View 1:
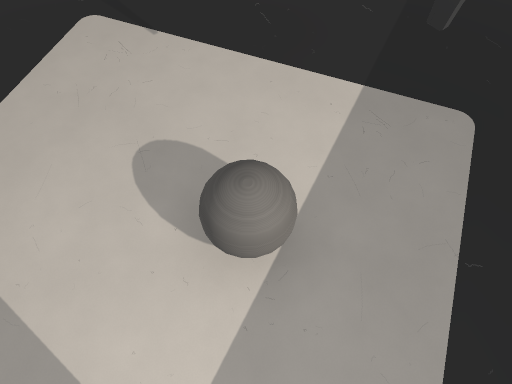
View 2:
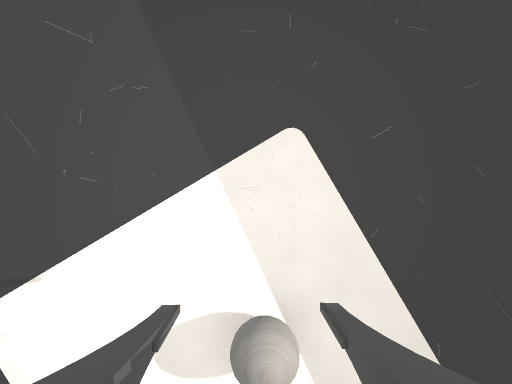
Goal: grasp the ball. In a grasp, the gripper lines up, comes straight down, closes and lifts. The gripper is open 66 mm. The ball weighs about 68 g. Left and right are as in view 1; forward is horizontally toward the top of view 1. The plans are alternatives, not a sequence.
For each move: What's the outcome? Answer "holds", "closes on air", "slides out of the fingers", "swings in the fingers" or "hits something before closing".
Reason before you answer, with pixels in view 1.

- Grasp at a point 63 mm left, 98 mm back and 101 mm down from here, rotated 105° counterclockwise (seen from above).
Open fingertips: (204, 306) and (276, 217)
Their height above the table: 33 mm
Way in: a finger hits the ball at (276, 197).
Answer: hits something before closing

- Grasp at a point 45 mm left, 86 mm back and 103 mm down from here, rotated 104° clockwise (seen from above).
Open fingertips: (220, 263) and (322, 221)
Their height above the table: 31 mm
Way in: clear.
The fingers overlap it by 16 mm from their tips.
They meet a corner or a slope.
That's too steep for friction to hold.
Answer: slides out of the fingers
